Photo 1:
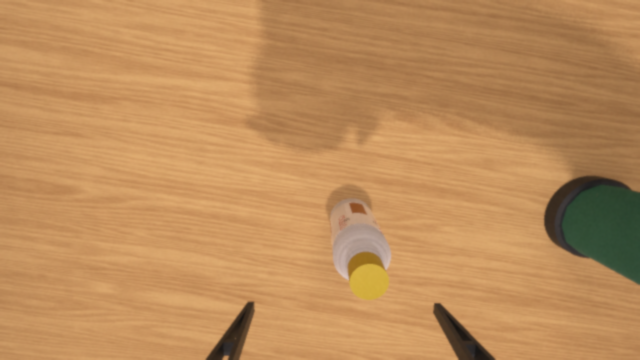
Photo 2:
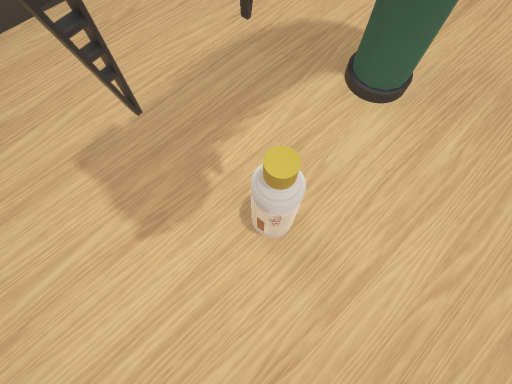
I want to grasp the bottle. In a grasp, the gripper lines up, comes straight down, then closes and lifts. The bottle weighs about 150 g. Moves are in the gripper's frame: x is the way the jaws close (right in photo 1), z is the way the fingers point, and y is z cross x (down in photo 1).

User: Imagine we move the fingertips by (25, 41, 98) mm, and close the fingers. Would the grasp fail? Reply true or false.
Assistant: false

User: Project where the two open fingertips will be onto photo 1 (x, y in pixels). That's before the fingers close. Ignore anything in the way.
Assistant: (318, 275) and (416, 276)
